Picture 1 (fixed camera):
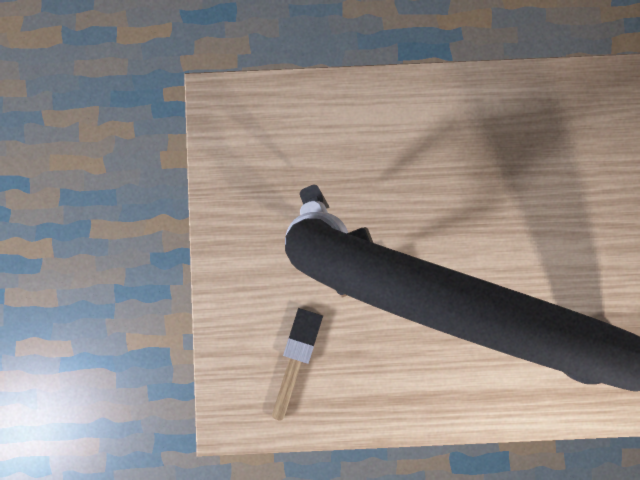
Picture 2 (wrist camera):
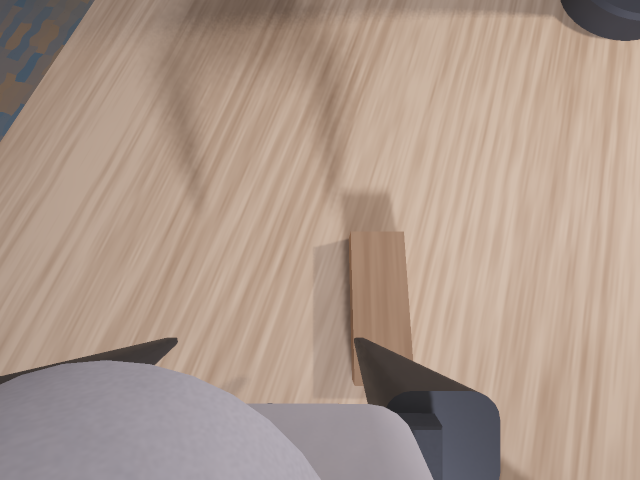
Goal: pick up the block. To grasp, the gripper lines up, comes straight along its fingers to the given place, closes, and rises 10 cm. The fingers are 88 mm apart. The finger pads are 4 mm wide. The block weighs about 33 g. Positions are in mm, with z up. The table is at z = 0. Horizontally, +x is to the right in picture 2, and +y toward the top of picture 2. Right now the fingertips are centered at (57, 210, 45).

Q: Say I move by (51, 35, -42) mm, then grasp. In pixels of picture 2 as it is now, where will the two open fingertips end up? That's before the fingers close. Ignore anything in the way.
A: (290, 280) and (423, 279)

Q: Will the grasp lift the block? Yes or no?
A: Yes

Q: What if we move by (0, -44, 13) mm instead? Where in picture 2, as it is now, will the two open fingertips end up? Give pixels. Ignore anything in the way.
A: (150, 454) and (359, 455)

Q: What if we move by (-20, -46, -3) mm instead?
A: (127, 444) and (314, 445)

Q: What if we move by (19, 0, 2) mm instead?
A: (213, 341) and (392, 341)
